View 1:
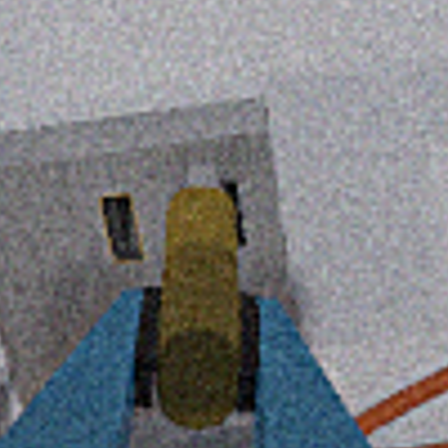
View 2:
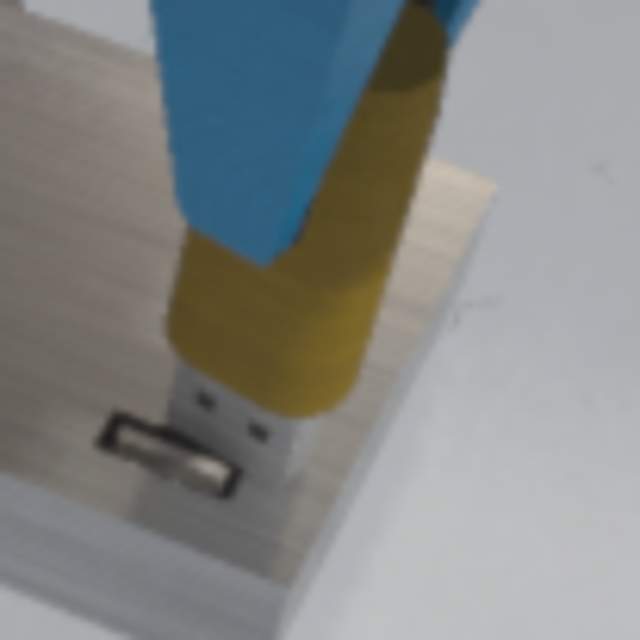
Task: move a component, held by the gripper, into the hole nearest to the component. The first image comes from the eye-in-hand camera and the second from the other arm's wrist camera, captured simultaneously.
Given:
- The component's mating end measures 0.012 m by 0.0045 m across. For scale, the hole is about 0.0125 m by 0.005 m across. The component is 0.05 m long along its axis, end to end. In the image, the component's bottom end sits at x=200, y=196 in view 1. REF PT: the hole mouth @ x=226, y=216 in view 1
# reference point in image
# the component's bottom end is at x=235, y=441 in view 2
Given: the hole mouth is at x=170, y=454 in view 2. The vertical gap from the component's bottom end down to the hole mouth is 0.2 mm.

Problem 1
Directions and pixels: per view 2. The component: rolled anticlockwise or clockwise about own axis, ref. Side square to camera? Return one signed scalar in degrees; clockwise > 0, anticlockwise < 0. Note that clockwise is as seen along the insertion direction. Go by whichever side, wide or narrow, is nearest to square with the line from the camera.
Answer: 22
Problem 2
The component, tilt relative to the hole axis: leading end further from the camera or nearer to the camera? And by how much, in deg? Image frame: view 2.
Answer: Further, 2 degrees
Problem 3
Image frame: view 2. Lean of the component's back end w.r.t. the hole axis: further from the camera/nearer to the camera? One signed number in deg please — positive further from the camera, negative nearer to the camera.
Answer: -2
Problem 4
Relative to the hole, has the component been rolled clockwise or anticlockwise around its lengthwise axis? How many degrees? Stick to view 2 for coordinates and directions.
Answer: Clockwise, 12 degrees
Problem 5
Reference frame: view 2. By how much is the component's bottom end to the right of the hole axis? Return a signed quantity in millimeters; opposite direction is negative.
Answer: 5.0
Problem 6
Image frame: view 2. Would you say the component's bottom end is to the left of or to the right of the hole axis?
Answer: Right
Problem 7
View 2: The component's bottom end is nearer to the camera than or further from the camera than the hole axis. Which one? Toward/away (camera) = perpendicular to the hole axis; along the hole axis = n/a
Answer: Further
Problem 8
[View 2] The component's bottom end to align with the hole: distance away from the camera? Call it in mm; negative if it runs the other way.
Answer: -2.9
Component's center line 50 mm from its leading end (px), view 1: x=198, y=379
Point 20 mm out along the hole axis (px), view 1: x=224, y=280
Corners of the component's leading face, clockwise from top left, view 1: x=188, y=162, x=216, y=163, x=211, y=229, x=184, y=227
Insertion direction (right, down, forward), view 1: [0.05, -0.48, 0.88]
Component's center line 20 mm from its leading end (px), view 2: x=276, y=290
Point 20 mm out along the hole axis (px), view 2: x=210, y=298
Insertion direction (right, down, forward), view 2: [-0.01, 0.57, 0.82]
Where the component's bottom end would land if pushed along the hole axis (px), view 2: x=235, y=443
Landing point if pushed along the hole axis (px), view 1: x=200, y=195
